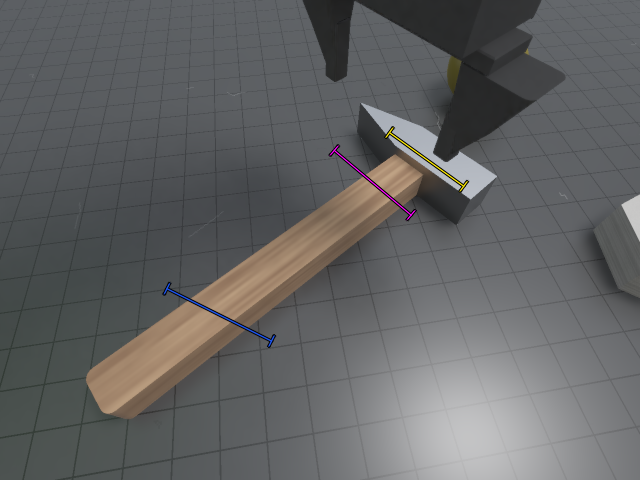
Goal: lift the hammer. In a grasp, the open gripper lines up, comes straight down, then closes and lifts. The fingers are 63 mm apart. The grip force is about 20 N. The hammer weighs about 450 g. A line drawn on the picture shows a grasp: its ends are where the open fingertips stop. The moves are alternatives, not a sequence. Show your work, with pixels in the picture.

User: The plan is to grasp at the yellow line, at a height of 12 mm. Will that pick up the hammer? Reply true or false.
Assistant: Open fingertips: (389, 132) and (463, 186)
Way in: a finger hits the hammer at (383, 111).
Answer: false

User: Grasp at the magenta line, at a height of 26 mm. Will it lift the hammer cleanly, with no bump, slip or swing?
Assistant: Open fingertips: (334, 150) and (411, 215)
Way in: clear.
Between the pads: nothing. They close 7 mm short of it.
Answer: No.
